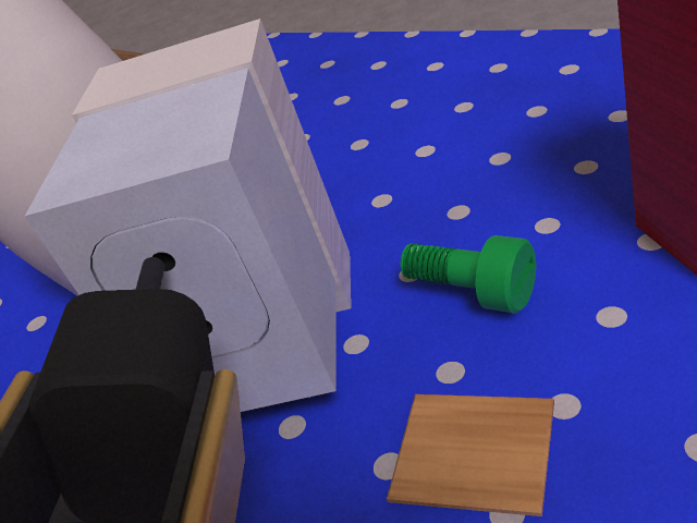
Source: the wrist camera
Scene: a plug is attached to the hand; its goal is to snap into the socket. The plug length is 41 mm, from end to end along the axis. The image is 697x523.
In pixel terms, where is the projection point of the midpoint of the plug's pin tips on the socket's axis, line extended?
[181, 301]
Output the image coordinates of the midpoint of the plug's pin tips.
[161, 300]
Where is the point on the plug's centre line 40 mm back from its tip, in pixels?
[125, 456]
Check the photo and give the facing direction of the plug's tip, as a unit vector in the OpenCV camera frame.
[-0.05, -0.60, 0.80]
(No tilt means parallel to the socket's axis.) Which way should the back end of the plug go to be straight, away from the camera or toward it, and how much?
Away from the camera, 2 degrees.
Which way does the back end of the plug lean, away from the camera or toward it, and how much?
Toward the camera, 2 degrees.
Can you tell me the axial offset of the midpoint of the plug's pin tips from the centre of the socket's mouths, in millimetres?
2 mm
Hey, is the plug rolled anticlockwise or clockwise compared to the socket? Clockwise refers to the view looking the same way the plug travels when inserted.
clockwise
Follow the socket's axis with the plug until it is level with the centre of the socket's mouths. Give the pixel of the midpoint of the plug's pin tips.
[163, 294]
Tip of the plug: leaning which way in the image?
Left
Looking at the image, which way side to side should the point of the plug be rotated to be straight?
Right
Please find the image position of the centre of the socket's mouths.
[182, 295]
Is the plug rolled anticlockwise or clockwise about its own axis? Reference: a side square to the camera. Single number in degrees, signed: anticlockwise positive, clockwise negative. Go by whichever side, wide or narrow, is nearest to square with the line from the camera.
18
